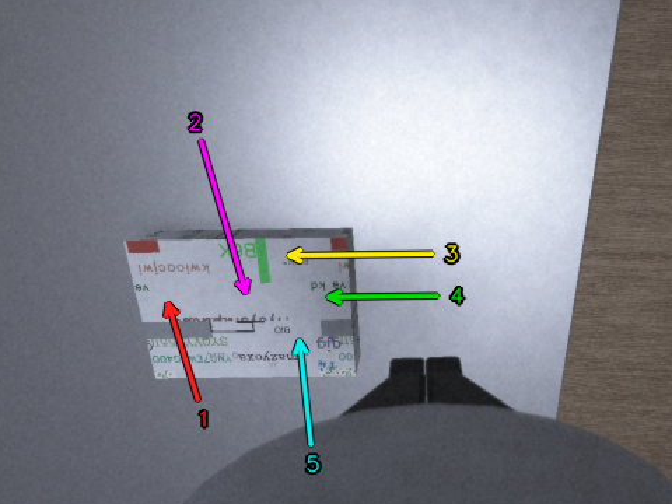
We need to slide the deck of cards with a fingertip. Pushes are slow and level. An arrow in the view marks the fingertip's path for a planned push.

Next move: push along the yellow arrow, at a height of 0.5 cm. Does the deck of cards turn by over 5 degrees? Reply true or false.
true

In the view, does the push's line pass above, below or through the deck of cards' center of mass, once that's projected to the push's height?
Above it

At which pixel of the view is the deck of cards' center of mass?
(253, 303)
